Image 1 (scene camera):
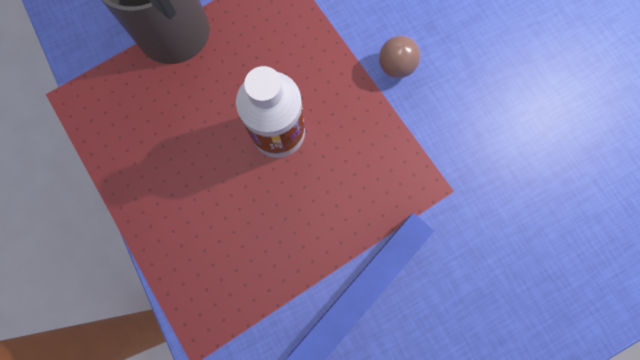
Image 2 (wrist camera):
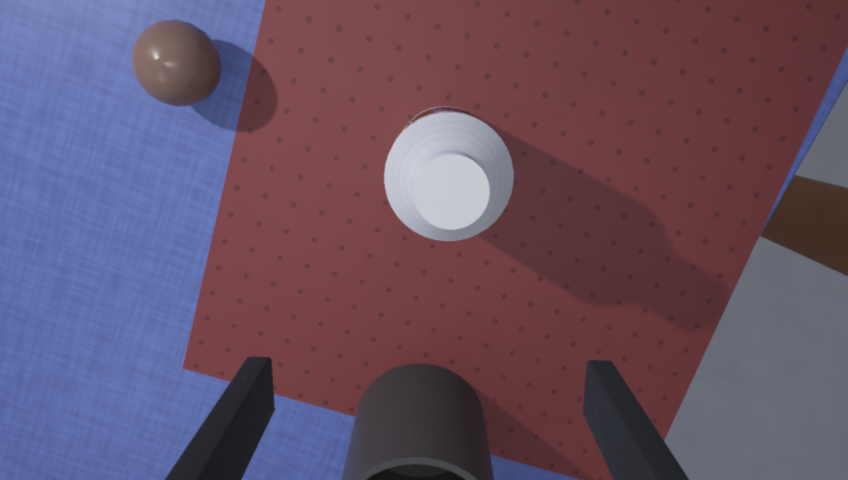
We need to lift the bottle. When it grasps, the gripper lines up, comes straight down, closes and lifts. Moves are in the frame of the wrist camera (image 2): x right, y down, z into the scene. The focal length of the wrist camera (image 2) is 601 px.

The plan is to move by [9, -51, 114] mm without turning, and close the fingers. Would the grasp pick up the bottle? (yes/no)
yes

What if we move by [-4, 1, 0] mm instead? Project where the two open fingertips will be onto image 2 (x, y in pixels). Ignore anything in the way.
[255, 384] and [563, 388]

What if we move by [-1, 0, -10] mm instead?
[258, 394] and [592, 397]
